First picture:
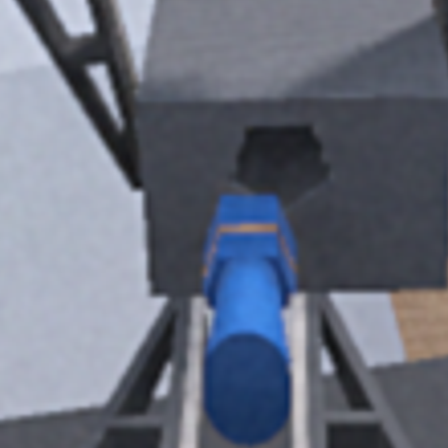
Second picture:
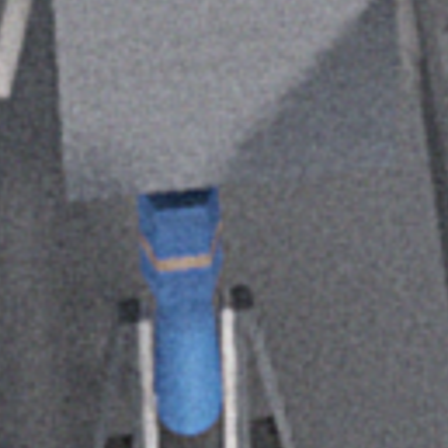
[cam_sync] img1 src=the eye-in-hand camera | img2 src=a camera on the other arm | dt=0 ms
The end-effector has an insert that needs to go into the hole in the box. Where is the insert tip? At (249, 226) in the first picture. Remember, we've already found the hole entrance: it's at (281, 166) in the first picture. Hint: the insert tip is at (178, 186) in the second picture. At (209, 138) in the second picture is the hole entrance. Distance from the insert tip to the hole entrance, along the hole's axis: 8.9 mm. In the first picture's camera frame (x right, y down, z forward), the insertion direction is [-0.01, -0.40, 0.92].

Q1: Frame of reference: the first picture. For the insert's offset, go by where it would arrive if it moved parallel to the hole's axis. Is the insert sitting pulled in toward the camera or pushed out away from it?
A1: Pushed out away from the camera, 4 mm.
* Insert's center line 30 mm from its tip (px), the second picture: (187, 376)
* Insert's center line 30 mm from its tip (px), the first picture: (247, 377)
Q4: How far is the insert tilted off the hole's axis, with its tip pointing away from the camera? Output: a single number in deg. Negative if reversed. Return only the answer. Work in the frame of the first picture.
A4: -1
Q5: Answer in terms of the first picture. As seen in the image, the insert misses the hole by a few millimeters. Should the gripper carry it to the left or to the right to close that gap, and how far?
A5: To the right, 4 mm
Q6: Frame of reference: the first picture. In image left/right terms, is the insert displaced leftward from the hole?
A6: Yes
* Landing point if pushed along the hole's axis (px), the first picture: (250, 190)
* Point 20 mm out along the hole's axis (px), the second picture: (214, 274)
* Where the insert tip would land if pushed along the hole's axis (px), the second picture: (176, 125)
